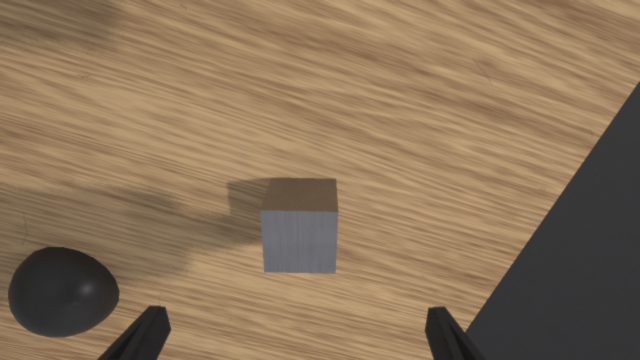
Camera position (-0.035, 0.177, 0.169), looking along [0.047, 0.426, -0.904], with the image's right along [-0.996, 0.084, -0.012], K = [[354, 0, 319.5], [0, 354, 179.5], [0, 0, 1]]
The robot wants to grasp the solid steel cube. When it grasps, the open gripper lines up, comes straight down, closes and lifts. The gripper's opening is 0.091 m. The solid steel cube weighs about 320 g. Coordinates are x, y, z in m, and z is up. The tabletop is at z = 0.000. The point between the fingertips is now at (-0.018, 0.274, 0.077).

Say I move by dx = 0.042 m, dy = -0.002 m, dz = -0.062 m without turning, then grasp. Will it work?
No.

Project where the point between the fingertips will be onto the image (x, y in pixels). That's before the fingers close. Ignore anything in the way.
(223, 226)

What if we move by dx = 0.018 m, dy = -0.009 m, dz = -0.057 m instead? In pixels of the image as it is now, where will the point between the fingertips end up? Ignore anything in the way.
(267, 216)

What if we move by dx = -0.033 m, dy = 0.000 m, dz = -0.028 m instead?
(380, 261)

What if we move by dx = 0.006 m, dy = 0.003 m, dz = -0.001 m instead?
(280, 322)

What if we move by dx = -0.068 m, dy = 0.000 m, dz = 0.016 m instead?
(515, 346)
